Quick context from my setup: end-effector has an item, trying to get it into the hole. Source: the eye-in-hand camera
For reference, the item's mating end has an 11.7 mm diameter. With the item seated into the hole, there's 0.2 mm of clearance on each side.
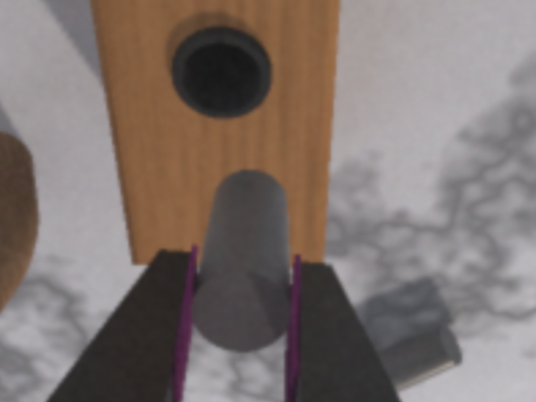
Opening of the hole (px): x=221, y=78
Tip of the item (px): x=250, y=202
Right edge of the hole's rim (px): x=261, y=82
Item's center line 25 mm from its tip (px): x=241, y=304
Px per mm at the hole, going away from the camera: 5.7
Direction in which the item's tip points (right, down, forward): [0.05, -0.67, 0.74]
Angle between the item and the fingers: 0°
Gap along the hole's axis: 19.3 mm
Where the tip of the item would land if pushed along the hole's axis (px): x=255, y=119
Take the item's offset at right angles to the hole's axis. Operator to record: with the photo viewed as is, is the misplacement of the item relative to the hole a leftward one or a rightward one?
Rightward
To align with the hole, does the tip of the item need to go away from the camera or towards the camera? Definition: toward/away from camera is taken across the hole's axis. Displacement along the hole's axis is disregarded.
Towards
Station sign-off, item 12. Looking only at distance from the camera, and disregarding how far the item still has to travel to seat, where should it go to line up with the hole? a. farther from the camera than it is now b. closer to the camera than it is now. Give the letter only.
b
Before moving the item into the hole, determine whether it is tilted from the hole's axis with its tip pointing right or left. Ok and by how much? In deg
Right, 1°
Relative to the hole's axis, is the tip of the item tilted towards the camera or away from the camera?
Away
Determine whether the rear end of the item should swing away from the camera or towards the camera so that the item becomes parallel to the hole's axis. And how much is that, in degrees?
Away, 12°
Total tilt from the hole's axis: 12°
